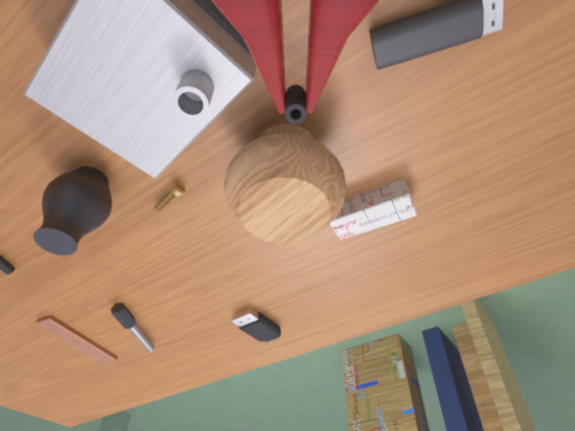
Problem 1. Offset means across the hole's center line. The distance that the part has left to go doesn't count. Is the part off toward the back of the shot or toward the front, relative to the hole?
Toward the front

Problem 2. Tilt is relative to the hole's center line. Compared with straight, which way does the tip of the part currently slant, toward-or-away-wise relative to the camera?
Away from the camera

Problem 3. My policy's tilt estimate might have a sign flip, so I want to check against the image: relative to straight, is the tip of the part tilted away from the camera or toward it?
The tip is tilted away from the camera.

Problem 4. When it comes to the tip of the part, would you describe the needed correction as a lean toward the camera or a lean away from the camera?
Toward

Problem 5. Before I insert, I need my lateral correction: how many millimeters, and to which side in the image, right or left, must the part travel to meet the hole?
33.9 mm, left

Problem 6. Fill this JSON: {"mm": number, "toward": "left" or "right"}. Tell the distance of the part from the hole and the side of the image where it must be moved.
{"mm": 33.9, "toward": "left"}

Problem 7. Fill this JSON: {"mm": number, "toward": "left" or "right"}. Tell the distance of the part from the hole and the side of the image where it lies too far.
{"mm": 33.9, "toward": "right"}
